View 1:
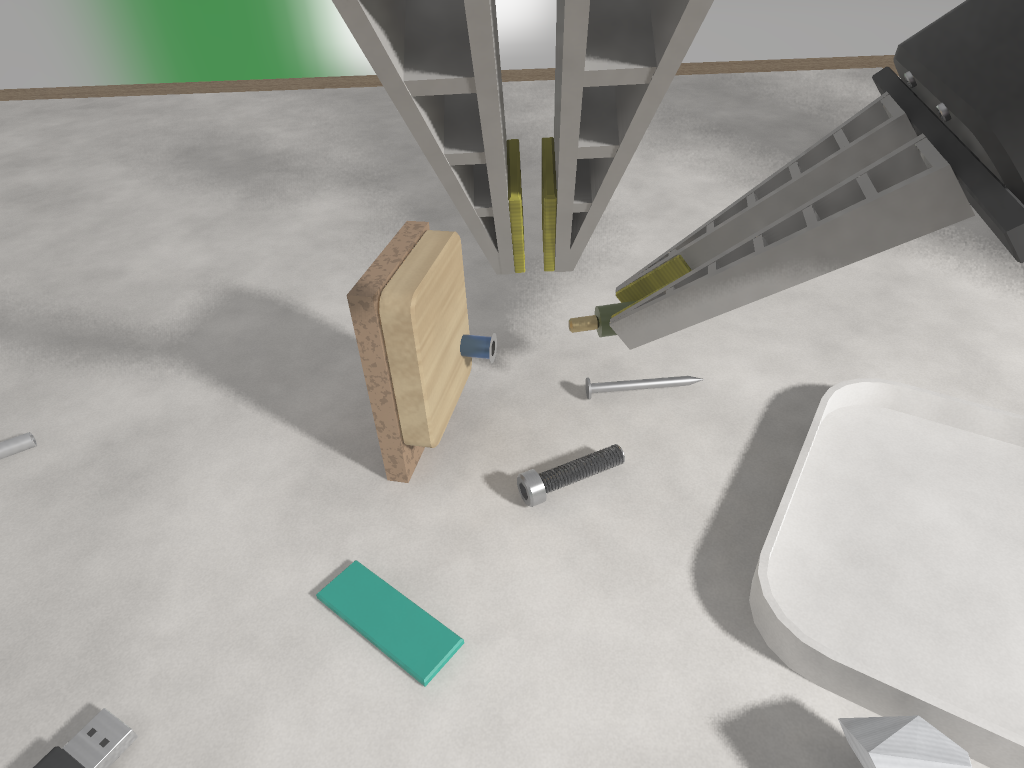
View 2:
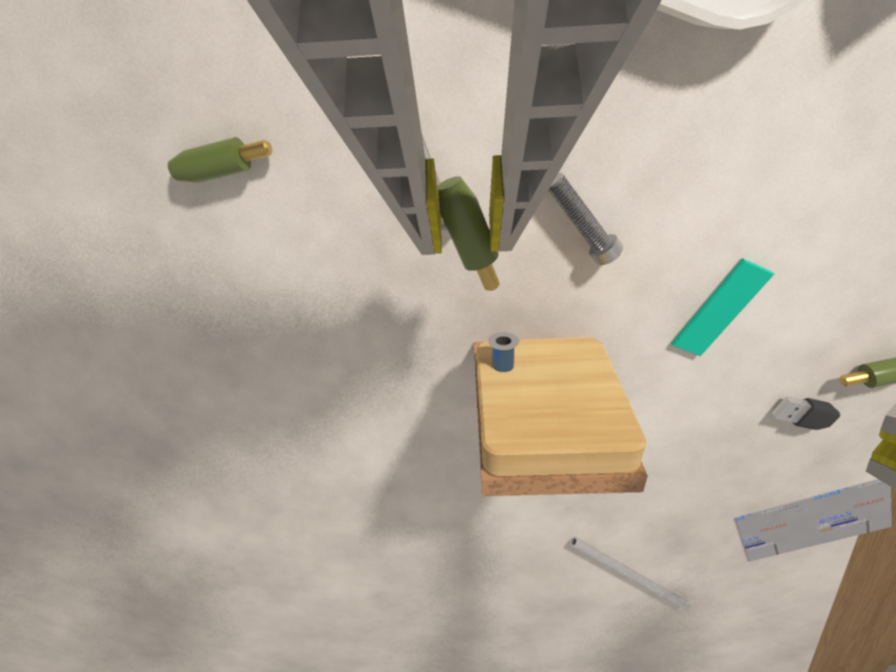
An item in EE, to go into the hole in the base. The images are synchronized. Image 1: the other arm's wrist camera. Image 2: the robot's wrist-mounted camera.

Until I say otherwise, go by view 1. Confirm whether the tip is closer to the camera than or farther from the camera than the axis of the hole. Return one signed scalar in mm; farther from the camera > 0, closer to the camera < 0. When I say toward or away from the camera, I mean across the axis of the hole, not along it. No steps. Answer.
-2

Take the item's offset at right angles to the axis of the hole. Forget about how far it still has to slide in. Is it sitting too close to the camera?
Yes

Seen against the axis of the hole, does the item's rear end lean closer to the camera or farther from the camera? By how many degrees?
Farther, 15 degrees

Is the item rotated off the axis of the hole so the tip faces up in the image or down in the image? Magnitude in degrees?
Down, 13 degrees

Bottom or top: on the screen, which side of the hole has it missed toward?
top

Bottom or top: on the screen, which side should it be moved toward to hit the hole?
bottom

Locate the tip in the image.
(569, 325)

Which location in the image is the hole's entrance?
(493, 348)

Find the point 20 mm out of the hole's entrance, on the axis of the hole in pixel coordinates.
(544, 353)

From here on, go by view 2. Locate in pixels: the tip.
(492, 287)

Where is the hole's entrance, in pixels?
(503, 340)

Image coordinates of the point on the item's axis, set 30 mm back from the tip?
(458, 206)

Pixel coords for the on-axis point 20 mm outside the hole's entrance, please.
(504, 295)

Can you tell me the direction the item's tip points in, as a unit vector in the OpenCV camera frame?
[0.38, 0.74, 0.55]

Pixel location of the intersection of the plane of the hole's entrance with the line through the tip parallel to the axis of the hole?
(492, 357)

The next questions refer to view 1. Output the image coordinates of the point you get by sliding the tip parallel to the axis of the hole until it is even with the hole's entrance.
(494, 319)

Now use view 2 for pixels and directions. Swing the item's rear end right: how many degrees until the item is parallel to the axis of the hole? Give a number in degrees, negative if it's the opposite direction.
19

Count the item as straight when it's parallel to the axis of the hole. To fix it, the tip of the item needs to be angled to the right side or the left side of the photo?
It needs to be angled to the left side.
